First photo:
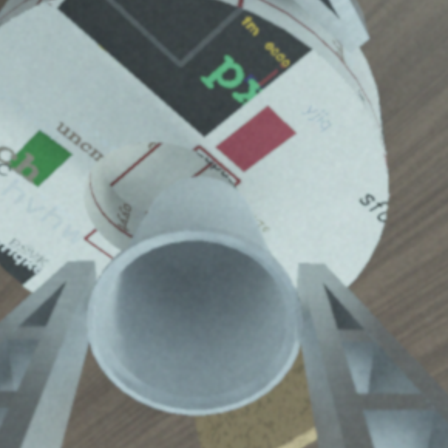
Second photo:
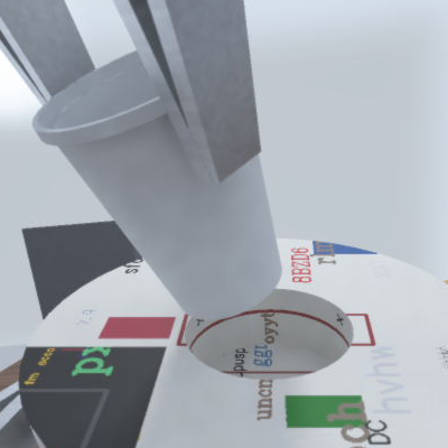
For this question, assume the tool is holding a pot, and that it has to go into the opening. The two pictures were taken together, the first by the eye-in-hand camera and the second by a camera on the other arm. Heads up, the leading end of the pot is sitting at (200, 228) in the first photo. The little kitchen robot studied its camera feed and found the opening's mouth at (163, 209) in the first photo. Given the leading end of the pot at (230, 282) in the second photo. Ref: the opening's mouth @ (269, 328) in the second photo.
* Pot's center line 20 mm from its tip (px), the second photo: (192, 200)
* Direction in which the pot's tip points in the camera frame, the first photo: [-0.02, -0.49, 0.87]
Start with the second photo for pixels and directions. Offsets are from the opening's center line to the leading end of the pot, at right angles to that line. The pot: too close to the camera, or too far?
Too far
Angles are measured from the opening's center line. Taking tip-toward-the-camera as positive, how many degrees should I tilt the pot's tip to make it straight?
8 degrees
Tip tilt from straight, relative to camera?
8° away from the camera.
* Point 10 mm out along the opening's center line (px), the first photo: (156, 238)
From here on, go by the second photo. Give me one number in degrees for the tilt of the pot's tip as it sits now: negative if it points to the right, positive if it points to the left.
-17°
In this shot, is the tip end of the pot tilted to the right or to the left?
It's tilted to the right.
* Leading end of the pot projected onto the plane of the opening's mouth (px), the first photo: (205, 203)
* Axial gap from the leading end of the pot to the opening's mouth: 0.84 cm
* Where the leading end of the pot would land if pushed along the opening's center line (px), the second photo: (232, 315)
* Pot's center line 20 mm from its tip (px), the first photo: (198, 269)
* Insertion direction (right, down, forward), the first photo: [0.09, -0.73, 0.67]
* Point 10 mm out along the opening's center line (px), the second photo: (268, 287)
